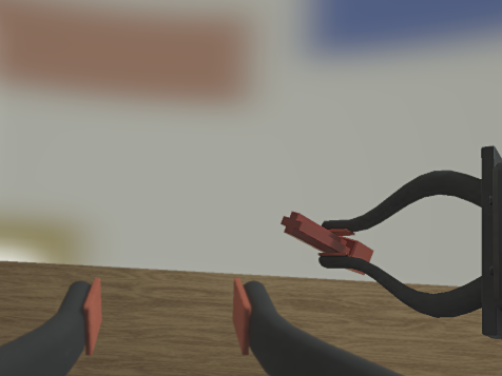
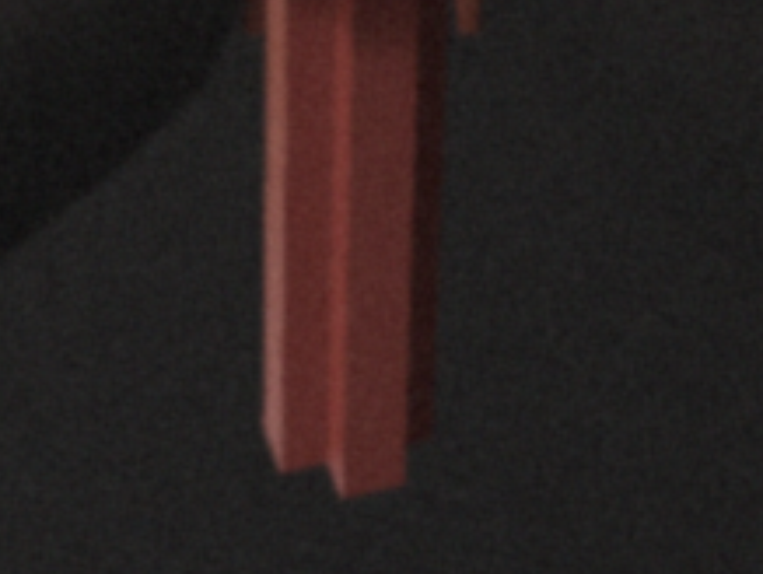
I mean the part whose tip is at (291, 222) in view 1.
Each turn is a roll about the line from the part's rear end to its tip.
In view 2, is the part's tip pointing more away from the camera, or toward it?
away
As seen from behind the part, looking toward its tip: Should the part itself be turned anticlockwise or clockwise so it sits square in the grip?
clockwise
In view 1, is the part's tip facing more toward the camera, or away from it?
toward
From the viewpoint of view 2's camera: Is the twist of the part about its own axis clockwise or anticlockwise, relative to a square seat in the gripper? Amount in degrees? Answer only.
18 degrees anticlockwise
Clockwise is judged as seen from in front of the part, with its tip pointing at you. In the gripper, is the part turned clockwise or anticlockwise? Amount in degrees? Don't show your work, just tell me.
18 degrees clockwise
